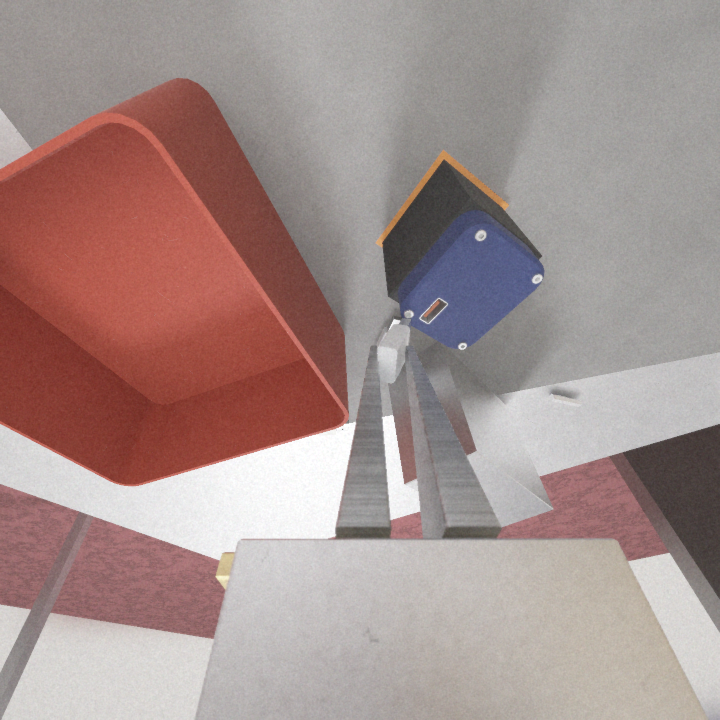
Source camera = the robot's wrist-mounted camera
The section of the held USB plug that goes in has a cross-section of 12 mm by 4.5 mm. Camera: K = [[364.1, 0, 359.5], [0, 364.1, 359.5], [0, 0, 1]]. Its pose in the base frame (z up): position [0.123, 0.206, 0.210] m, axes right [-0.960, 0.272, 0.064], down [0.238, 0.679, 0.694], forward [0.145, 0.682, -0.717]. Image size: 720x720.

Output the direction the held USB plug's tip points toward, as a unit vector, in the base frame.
[-0.30, 0.34, -0.89]
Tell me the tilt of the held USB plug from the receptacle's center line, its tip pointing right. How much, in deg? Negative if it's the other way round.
15
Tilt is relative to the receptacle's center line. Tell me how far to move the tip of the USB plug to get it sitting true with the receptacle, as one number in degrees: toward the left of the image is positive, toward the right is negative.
15°
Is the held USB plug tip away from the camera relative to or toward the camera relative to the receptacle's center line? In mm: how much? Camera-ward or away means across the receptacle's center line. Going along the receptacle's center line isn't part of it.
away, 6 mm
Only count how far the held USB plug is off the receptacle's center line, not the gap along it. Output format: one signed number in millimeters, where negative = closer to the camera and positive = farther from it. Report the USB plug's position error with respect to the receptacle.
6
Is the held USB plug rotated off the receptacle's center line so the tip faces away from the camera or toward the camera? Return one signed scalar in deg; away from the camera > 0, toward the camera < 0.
17
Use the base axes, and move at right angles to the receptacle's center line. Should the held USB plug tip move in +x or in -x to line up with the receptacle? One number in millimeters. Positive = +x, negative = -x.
-14
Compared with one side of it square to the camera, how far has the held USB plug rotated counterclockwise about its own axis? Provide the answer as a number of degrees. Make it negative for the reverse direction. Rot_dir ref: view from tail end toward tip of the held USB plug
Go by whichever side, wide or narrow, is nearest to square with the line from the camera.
21
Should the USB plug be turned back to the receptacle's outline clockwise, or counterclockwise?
clockwise
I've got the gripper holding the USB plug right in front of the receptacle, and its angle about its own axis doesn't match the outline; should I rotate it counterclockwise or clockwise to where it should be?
Rotate it 34° clockwise.
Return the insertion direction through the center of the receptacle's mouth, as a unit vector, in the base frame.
[-0.05, 0.06, -1.00]
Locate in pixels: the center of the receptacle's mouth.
(433, 311)
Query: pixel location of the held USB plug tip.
(405, 330)
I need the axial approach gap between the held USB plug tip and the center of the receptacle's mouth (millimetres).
2 mm
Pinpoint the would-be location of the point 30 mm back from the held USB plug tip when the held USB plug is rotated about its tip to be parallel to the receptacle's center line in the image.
(413, 375)
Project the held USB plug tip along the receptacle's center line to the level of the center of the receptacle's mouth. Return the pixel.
(405, 327)
